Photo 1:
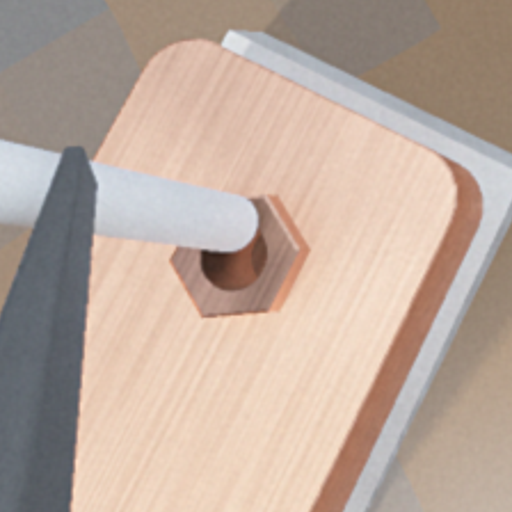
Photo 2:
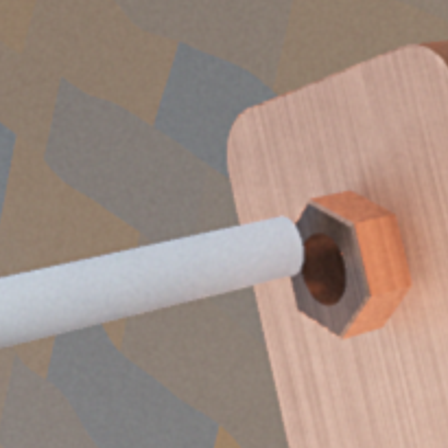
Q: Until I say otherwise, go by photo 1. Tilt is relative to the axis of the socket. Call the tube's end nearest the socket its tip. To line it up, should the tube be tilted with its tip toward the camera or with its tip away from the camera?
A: Tilt it 5° with its tip away from the camera.
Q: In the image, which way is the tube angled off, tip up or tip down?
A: Tip down
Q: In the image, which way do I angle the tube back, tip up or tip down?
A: Tip up
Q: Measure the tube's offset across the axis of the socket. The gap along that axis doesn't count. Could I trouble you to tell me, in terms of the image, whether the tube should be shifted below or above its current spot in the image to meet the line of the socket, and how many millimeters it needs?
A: Below, 4 mm
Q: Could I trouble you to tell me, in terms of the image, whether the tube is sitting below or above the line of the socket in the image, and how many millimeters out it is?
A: Above, 4 mm
